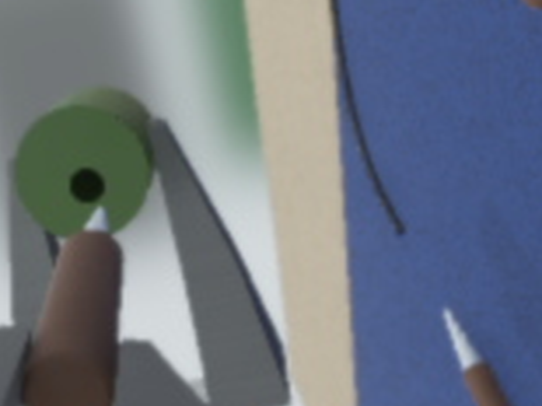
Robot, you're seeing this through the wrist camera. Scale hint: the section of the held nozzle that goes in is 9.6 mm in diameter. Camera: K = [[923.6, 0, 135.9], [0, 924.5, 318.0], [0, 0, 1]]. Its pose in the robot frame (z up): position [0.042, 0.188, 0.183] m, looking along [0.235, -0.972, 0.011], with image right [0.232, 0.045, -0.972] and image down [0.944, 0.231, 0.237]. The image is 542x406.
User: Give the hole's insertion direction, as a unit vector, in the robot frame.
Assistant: [-0.09, -0.98, -0.18]
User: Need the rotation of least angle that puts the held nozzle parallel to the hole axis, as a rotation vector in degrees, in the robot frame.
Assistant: [5, -1, 2]
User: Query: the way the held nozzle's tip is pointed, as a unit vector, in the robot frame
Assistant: [-0.13, -0.99, -0.09]
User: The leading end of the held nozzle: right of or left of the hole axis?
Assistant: right
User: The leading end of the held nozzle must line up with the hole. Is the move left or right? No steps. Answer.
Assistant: left
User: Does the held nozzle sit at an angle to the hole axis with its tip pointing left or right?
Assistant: left
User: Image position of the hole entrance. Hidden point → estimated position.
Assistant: x=87, y=185
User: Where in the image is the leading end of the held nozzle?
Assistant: x=100, y=211
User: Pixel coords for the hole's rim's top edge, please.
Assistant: x=86, y=167
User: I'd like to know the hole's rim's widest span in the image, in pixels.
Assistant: 37
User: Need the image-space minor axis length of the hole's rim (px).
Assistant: 35
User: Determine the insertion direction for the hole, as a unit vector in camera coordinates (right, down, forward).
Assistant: [0.10, -0.36, 0.93]
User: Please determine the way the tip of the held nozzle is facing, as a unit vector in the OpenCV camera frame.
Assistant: [0.01, -0.37, 0.93]
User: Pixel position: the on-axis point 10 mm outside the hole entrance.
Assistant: x=81, y=194
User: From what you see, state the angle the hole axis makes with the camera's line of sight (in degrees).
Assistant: 16
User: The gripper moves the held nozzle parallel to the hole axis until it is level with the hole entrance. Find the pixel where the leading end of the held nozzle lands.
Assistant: x=113, y=188
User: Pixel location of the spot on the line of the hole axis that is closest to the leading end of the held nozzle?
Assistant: x=71, y=208
